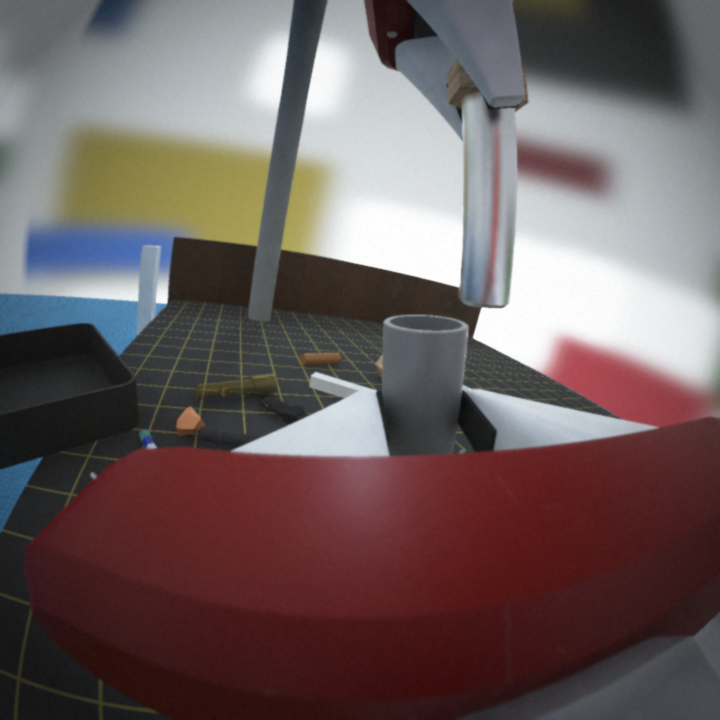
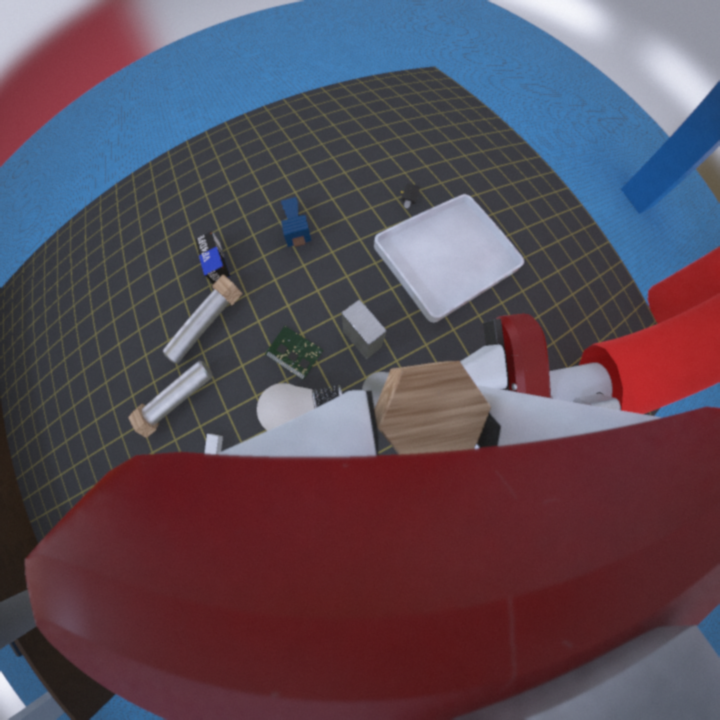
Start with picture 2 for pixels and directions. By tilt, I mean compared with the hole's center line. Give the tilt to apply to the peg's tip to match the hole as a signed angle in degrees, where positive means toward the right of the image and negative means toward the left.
+2°

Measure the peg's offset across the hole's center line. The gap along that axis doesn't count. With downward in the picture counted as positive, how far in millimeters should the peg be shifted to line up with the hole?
+26.4 mm

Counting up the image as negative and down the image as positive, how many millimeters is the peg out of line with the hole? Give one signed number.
-26.4 mm

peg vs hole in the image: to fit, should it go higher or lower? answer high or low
low

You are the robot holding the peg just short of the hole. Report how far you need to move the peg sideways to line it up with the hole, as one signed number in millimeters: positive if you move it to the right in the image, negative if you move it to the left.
+28.3 mm
